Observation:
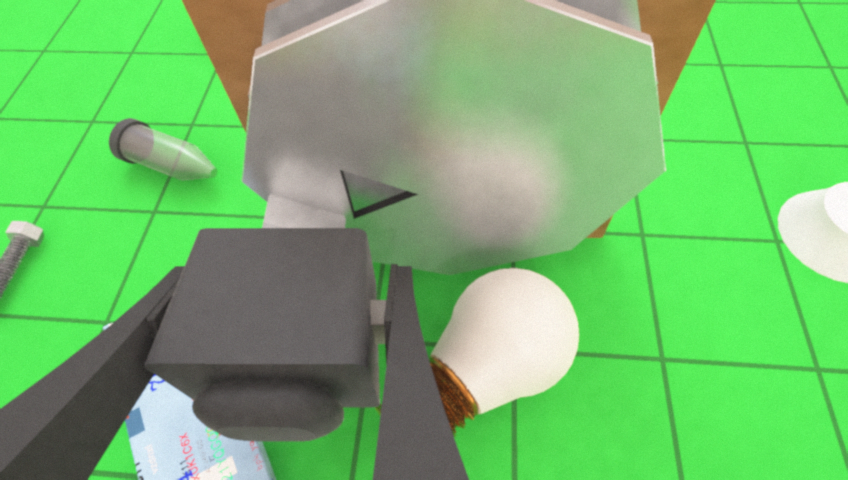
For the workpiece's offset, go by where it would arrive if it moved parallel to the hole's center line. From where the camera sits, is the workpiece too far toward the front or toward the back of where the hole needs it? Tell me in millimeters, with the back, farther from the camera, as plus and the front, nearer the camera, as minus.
+16.9 mm

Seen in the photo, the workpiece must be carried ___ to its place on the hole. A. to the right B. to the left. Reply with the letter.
A

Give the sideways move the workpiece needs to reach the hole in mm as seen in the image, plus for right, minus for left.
+22.4 mm

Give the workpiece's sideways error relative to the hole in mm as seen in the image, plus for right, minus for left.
-22.4 mm

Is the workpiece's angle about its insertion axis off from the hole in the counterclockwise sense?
No.

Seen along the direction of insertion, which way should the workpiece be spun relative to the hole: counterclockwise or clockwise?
It should be spun counterclockwise.
